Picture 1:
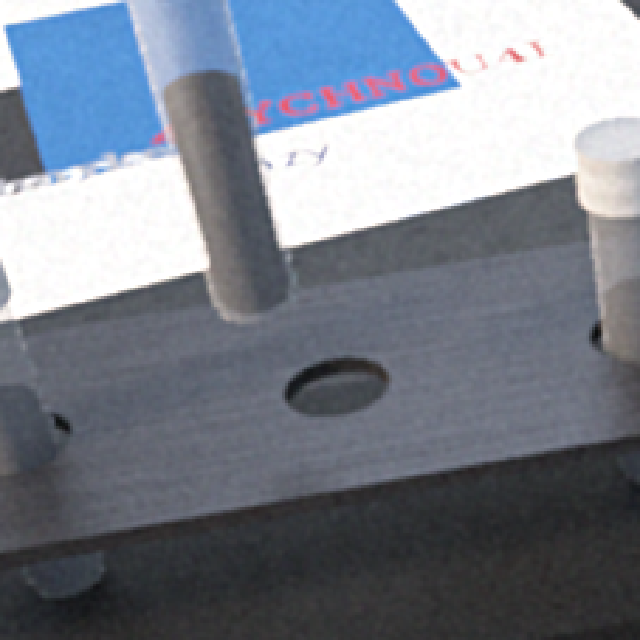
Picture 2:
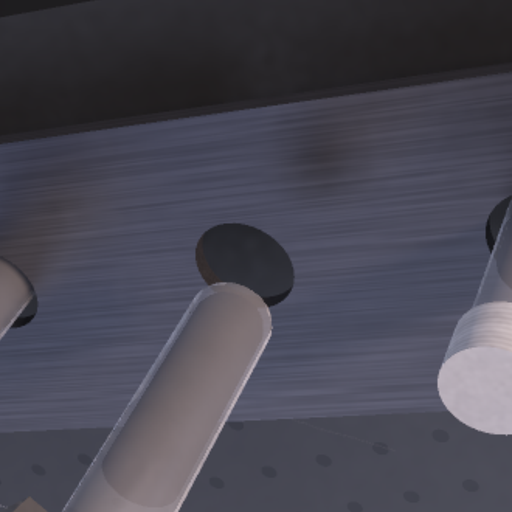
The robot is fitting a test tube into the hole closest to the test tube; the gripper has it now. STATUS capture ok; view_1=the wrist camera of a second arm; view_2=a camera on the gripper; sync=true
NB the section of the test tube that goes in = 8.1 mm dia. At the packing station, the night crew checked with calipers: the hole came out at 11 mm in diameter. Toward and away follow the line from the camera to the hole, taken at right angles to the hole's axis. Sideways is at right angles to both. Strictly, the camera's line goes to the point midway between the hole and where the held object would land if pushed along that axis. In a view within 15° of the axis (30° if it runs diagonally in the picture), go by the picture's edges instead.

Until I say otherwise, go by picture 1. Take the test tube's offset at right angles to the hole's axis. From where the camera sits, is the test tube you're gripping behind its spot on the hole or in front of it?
In front
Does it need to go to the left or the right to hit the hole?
right
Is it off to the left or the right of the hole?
left
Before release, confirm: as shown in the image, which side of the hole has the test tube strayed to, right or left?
Left
